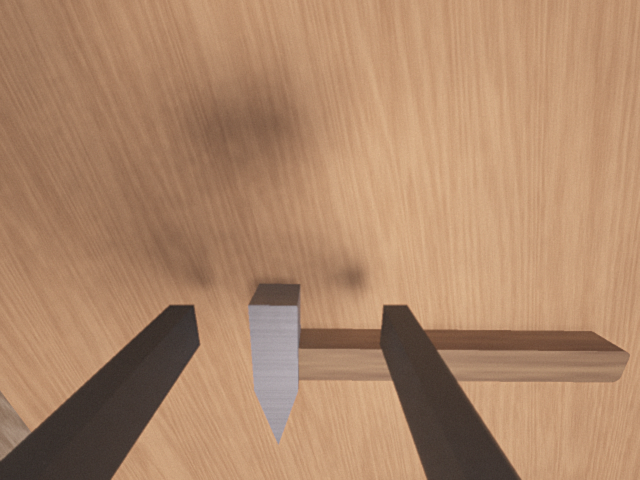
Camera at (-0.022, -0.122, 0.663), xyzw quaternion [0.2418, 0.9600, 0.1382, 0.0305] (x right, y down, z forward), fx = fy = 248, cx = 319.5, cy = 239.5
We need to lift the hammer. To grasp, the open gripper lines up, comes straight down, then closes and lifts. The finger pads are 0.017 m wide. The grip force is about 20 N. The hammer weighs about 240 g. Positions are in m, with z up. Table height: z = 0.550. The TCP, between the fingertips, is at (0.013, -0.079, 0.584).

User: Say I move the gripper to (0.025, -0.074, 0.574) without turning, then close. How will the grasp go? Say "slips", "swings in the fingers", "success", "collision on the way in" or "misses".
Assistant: misses

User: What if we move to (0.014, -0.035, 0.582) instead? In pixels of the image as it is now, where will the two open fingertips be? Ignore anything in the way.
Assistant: (263, 402) and (420, 401)

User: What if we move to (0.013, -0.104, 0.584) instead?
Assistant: (156, 266) and (350, 267)
